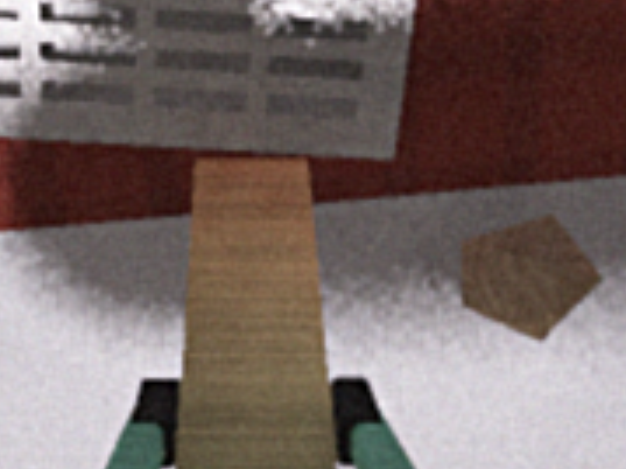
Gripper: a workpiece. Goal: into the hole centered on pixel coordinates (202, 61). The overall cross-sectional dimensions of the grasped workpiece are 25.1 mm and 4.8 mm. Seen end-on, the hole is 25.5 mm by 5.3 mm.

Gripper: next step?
Swing the workpiece's back end 21° up in the image, pivoting on its tip. Twist it 3° clockwise, as seen from its back end. Move the workpiece 1.2 cm left and 1.8 cm up in the image. Then slide it straight in.

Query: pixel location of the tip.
[251, 168]

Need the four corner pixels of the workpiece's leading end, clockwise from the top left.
[195, 159], [307, 159], [306, 177], [196, 176]

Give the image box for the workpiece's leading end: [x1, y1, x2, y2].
[195, 159, 307, 177]

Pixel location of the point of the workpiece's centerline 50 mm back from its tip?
[253, 329]

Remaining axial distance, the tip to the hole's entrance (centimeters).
Unclear from nearly end-on: about 2.4 to 4.9 cm. A side view would settle it.

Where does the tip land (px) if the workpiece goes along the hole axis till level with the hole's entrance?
[248, 127]
